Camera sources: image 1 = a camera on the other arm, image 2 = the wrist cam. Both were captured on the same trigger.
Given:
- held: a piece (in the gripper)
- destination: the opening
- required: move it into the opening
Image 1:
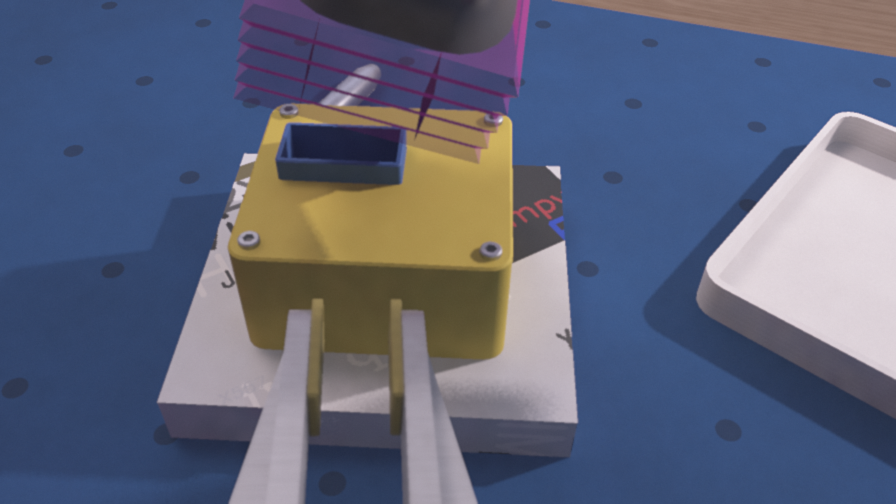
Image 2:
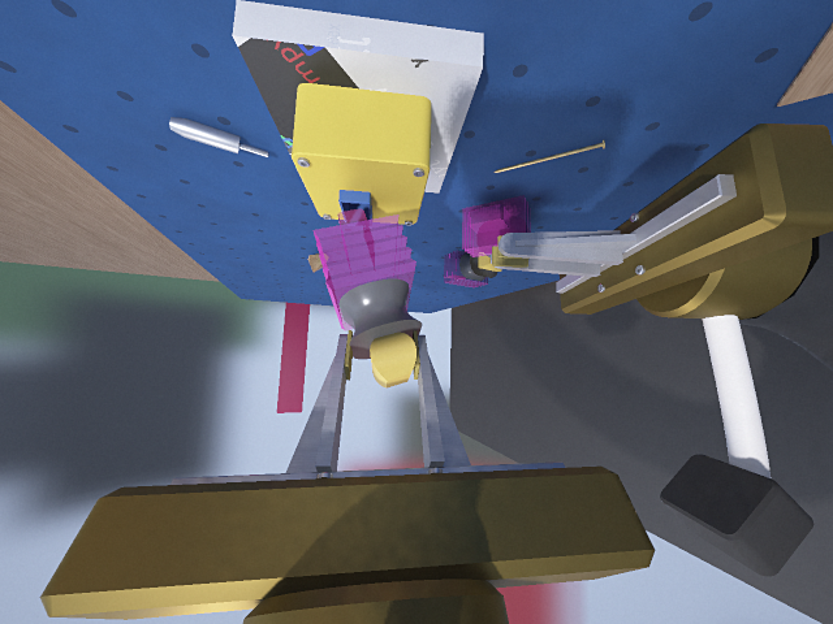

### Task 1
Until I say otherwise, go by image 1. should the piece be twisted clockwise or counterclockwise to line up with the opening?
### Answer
counterclockwise

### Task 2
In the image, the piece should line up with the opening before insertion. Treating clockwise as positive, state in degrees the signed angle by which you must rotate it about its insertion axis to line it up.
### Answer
-2°

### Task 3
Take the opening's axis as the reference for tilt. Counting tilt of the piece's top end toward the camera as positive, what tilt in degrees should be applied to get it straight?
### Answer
-21°

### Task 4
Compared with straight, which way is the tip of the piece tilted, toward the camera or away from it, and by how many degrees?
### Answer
Away from the camera, 21°

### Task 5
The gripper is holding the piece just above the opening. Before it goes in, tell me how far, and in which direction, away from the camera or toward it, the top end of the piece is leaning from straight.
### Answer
21 degrees, toward the camera

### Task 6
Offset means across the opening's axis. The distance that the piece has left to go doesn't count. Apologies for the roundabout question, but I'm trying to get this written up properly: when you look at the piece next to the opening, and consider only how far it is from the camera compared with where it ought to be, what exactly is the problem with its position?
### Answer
It's too far from the camera

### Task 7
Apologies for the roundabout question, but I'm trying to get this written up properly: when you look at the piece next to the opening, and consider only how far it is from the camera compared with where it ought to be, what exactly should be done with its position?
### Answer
Move it closer to the camera

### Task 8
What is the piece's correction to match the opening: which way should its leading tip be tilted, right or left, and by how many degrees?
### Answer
Right, 12 degrees

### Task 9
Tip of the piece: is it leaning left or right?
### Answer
Left.

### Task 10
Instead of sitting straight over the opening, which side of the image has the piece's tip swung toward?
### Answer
Left

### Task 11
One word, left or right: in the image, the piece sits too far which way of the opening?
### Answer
right
